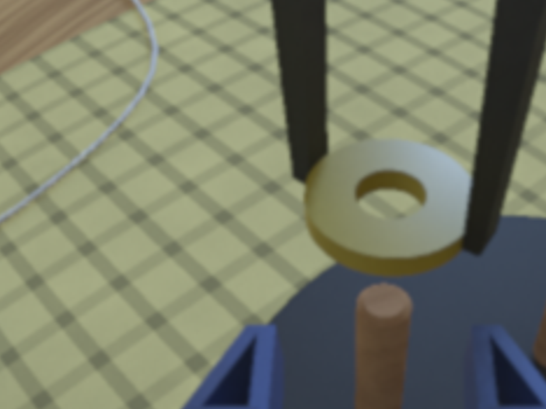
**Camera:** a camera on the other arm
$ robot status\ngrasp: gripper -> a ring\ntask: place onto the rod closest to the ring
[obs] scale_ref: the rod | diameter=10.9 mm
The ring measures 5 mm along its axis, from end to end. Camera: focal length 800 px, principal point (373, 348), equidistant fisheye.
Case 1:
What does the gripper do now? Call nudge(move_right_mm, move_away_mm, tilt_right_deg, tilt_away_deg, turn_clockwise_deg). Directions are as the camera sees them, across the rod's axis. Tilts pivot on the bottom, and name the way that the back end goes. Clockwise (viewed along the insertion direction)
nudge(0.0, 0.0, 0, 0, 0)
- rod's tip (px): (384, 300)
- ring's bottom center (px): (389, 214)
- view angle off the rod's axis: 40 deg
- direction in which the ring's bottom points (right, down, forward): [-0.03, 0.59, 0.81]
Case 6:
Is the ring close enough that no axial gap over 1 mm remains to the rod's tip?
no
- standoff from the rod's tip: 23.5 mm
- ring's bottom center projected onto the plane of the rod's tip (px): (384, 300)
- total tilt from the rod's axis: 0 deg
